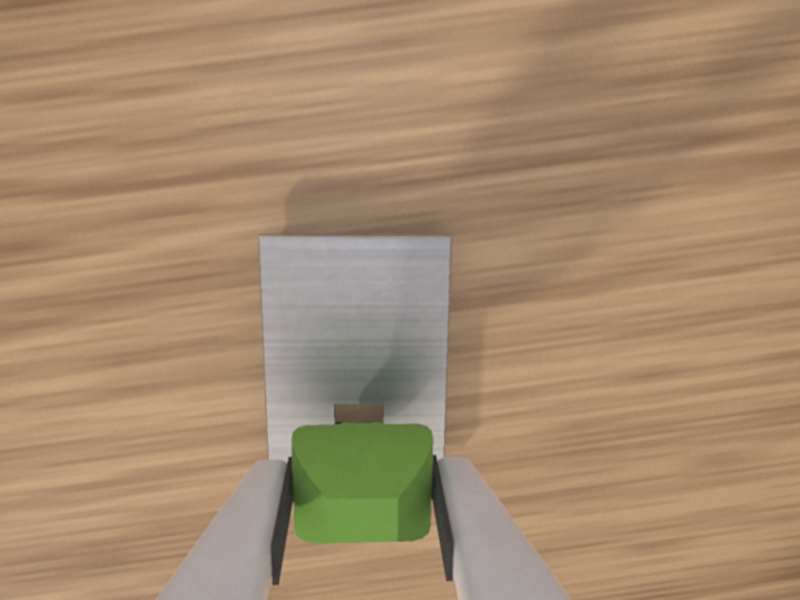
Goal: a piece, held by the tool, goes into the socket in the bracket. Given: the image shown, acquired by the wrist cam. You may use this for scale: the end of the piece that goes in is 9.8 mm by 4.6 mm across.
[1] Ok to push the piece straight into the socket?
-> No. Shift the piece 0.8 mm left and 2.2 mm toward the camera. Then push it straight in.
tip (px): (362, 430)
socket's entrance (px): (359, 416)
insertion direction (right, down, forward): [-0.05, -0.28, 0.96]
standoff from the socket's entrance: 2.8 mm
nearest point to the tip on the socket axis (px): (358, 421)
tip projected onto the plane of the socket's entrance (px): (362, 424)
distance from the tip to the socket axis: 2.4 mm
